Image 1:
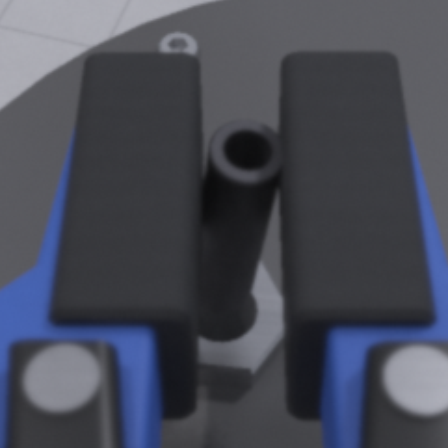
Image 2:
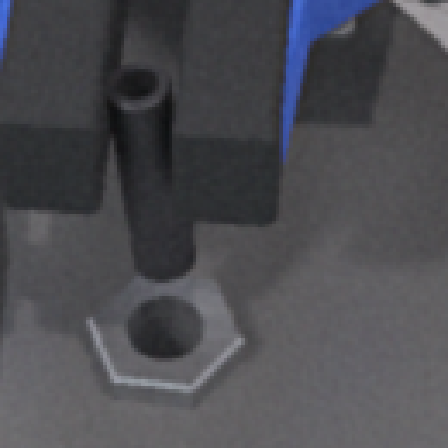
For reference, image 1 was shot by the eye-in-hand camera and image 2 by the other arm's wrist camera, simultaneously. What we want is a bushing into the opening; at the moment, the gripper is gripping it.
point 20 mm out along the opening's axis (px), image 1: x=225, y=189
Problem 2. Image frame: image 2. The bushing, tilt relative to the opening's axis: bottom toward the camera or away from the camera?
toward
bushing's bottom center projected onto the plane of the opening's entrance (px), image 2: x=169, y=309
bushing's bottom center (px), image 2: x=165, y=258
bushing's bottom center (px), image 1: x=220, y=283
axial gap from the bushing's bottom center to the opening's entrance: 8.2 mm
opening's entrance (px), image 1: x=220, y=309
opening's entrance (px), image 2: x=165, y=328
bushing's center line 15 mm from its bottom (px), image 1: x=237, y=202
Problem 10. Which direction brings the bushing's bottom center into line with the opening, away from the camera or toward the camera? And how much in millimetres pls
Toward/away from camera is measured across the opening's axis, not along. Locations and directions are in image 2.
2.1 mm toward
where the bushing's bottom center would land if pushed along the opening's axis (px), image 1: x=218, y=328
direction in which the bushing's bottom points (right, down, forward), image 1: [-0.08, 0.58, 0.81]
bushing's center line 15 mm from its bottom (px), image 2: x=147, y=146
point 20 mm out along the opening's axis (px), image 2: x=155, y=199
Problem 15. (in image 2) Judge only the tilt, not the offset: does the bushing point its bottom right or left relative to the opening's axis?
right
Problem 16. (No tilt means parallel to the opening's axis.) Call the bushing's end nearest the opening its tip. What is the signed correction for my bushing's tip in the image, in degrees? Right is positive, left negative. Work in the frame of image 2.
-3.2°
